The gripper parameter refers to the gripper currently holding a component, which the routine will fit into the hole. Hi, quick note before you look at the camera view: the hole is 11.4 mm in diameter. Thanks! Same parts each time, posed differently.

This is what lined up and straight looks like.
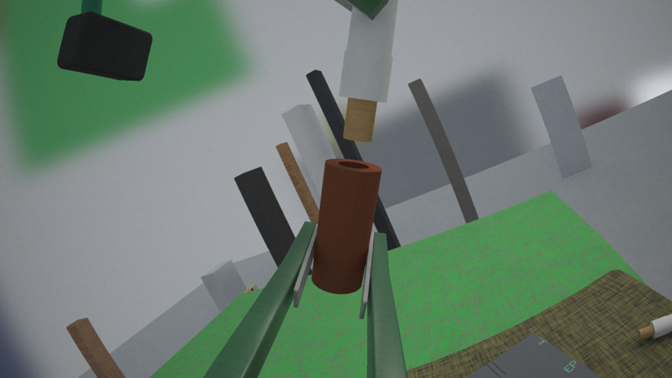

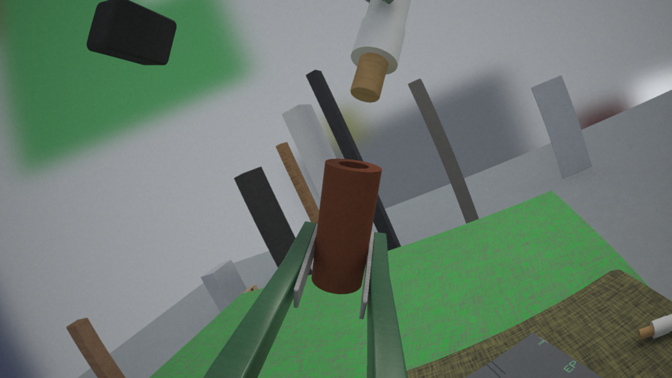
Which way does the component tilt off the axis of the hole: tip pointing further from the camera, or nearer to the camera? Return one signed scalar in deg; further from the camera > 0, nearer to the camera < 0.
-27
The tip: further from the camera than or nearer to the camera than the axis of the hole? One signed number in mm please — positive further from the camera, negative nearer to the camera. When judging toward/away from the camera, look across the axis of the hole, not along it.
-5
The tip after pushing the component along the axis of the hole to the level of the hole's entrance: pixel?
(354, 167)

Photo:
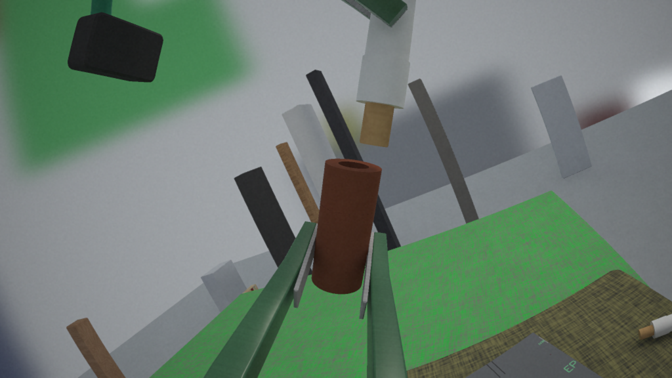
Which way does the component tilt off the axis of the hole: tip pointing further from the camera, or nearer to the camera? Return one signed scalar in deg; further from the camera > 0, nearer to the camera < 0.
-5
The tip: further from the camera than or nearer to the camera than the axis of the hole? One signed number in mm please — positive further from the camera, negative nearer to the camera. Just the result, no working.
-1
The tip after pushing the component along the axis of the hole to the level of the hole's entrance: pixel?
(370, 168)

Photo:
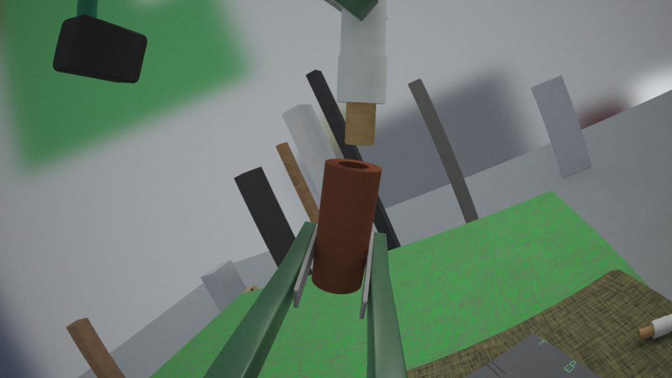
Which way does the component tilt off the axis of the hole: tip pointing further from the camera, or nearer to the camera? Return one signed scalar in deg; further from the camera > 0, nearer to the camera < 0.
-2
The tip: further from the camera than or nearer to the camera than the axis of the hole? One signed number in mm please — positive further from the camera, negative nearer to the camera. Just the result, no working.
-2
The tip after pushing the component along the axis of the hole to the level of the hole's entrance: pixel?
(356, 166)

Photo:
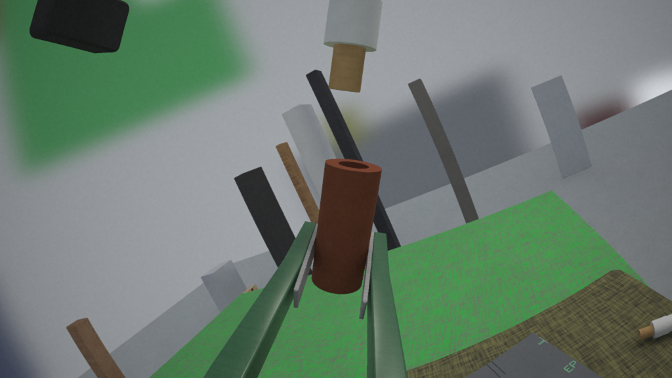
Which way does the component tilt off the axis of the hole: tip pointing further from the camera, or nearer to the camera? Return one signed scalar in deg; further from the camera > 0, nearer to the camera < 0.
0
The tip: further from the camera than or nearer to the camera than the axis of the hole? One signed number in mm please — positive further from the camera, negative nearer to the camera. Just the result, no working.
-11
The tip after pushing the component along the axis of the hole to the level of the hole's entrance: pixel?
(334, 168)

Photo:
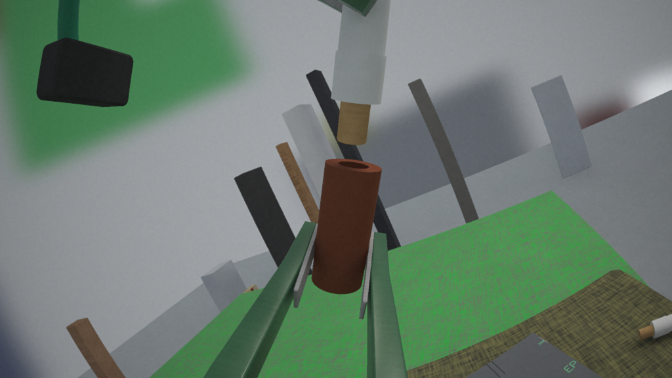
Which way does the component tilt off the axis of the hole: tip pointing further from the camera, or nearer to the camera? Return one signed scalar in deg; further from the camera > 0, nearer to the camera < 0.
6
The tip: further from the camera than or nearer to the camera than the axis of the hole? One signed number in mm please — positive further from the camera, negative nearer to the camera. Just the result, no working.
-2
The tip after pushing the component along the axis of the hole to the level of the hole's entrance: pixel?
(348, 165)
